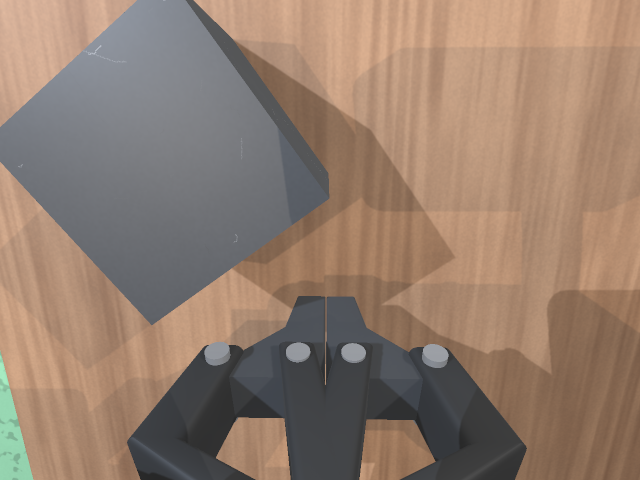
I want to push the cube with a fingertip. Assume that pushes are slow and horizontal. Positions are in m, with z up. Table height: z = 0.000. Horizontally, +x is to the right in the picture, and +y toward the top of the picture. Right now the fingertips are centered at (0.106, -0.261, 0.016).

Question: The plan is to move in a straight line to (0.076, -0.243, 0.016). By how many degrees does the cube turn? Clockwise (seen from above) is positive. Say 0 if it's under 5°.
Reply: 35
